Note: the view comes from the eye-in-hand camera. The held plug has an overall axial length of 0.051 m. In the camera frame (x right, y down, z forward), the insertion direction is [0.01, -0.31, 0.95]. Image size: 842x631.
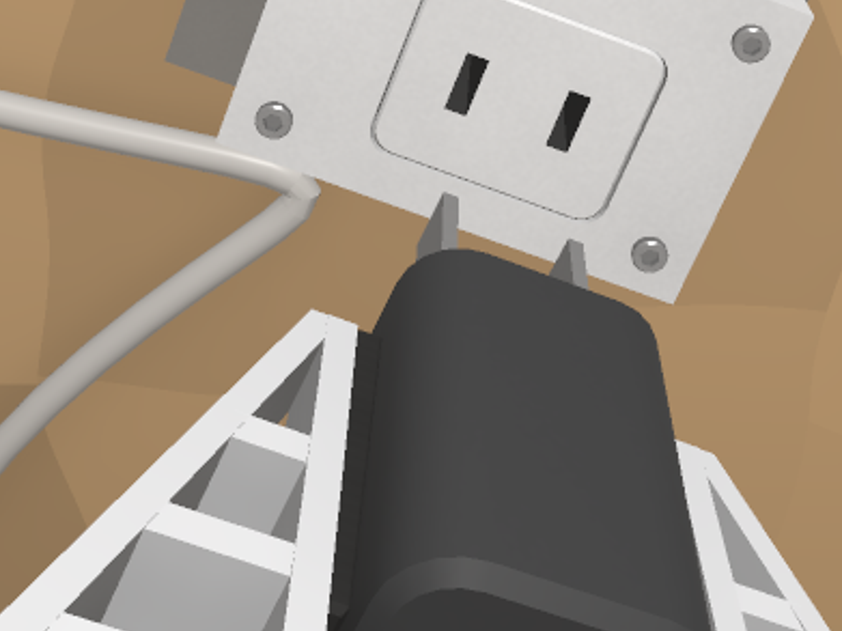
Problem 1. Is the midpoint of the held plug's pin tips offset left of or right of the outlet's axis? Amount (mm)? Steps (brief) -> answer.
Tip at (500, 241), outlet at (517, 103)
Gap along the axis ≈ 33.8 mm
Pushed straight in, it lands at (503, 96)
Its miss has a component of 14.7 px left
Scale that way ≈ 8.62 px/mm
Offset = 14.7 / 8.62 = 1.7 mm
=> Left, 1.7 mm

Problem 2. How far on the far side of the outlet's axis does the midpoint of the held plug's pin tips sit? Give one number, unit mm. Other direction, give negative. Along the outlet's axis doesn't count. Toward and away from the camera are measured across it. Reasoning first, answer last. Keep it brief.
Tip at (500, 241), outlet at (517, 103)
Gap along the axis ≈ 33.8 mm
Pushed straight in, it lands at (503, 96)
Its miss has a component of 6.5 px toward the camera
Scale that way ≈ 7.93 px/mm
Offset = 6.5 / 7.93 = 0.8 mm
=> -0.8

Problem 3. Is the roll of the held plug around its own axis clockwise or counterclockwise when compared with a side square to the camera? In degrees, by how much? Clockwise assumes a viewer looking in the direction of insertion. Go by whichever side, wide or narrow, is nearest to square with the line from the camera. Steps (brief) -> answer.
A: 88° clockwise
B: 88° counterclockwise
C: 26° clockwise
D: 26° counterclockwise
Across its tip, its midline runs from (430, 216) to (568, 267)
Square to the camera, that would run from (424, 244) to (575, 239)
So it's rolled about 26° clockwise
=> C

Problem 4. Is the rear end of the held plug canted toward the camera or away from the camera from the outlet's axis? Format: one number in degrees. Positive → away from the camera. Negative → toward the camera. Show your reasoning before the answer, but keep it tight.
If it were straight, the held plug would be seen about 29° from end-on
It's seen about 34° from end-on
Its rear end leans 34 - 29 = 5° away from the camera, so its tip points toward the camera
=> 5

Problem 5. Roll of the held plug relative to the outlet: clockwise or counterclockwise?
Clockwise

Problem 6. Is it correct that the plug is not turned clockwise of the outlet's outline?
No

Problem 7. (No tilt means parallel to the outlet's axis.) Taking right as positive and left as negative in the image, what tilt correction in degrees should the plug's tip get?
2°

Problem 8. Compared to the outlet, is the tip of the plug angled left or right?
Left.

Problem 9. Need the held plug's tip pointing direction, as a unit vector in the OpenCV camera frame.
[-0.02, -0.39, 0.92]

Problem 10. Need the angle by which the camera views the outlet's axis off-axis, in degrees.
24°

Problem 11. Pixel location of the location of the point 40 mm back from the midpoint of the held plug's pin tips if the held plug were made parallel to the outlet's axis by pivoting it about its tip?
(493, 536)
